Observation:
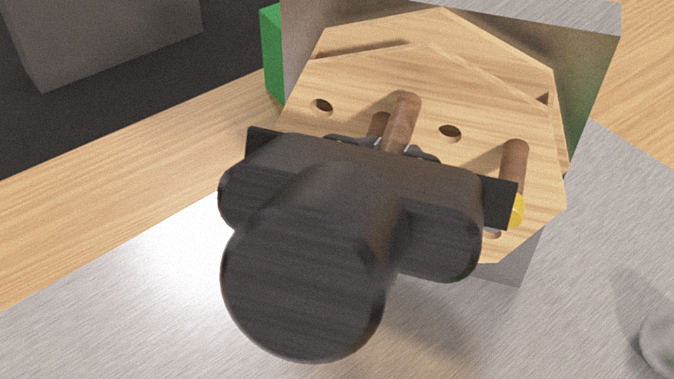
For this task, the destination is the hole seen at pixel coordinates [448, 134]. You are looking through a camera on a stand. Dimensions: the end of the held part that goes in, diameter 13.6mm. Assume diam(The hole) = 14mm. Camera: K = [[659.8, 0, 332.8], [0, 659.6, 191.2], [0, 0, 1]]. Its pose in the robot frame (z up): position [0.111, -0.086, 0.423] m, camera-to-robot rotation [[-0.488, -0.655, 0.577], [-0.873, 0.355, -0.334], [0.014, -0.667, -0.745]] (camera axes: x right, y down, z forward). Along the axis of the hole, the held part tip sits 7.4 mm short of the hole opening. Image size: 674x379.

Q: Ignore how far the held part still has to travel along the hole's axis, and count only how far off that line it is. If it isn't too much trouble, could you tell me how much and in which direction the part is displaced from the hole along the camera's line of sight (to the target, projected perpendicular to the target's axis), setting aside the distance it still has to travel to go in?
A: 21.2 mm toward the camera

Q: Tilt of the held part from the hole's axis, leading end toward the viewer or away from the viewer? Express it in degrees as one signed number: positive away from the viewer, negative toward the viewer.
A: 1.4

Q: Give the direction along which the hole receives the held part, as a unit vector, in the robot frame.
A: [0.70, -0.71, 0.00]

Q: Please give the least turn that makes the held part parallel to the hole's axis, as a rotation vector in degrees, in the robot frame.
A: [-1, -1, 0]

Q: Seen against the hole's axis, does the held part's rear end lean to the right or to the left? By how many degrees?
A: Left, 0.5 degrees

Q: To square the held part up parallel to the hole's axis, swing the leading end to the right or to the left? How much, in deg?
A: Left, 0.5 degrees

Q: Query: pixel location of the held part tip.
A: [409, 102]

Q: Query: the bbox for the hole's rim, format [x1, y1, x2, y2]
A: [436, 124, 461, 143]

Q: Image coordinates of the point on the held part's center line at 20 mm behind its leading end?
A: [400, 126]

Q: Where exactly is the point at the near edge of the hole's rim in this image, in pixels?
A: [451, 125]

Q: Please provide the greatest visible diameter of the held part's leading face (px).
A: 26 px

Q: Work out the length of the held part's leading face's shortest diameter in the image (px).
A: 20 px

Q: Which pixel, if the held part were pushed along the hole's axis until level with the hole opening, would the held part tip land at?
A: [412, 93]

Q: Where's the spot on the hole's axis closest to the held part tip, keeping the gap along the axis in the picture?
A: [446, 143]

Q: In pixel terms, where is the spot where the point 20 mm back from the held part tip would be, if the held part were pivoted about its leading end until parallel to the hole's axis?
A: [401, 126]

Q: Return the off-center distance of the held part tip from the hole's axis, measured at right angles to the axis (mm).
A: 32.9 mm
